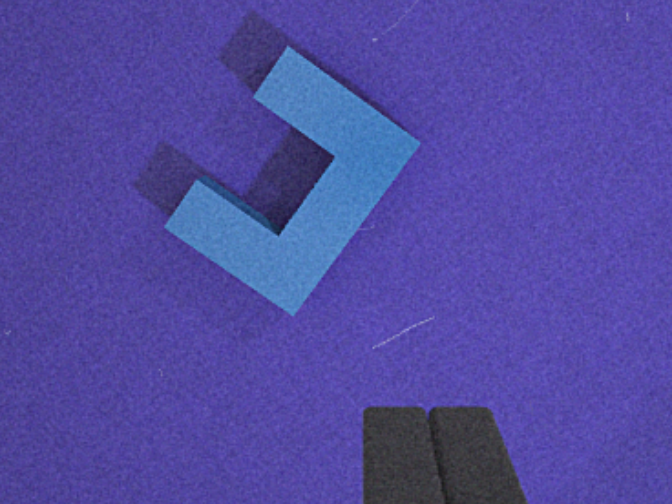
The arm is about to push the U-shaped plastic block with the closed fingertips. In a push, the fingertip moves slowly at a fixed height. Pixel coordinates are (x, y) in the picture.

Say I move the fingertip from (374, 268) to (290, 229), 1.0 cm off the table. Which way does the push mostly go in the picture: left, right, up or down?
left

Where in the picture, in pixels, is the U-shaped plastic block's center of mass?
(302, 190)

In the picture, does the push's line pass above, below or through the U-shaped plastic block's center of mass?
Below it

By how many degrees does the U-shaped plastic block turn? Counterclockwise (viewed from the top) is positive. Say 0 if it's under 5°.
-26
